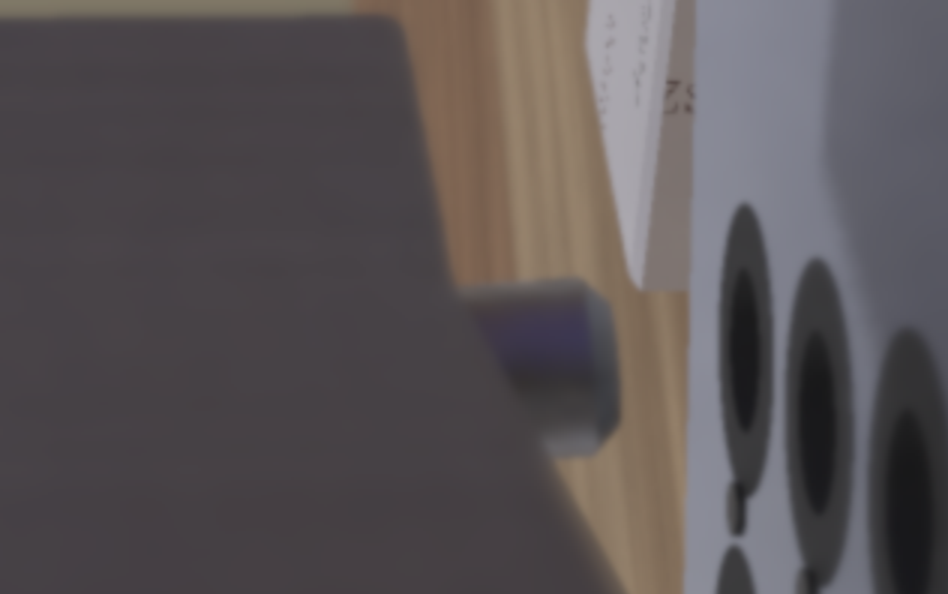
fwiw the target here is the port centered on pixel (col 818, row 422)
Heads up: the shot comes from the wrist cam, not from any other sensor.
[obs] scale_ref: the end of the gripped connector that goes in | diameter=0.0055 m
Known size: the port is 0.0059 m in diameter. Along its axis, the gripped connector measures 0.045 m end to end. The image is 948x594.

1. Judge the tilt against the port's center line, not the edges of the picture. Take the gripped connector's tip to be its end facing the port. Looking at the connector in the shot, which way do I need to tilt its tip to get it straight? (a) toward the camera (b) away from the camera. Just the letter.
b

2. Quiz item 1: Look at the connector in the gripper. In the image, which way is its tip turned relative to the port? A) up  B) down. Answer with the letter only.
A

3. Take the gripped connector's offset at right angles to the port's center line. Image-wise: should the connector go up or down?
Down

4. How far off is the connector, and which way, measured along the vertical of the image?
2 mm toward the top

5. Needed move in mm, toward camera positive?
-4 mm
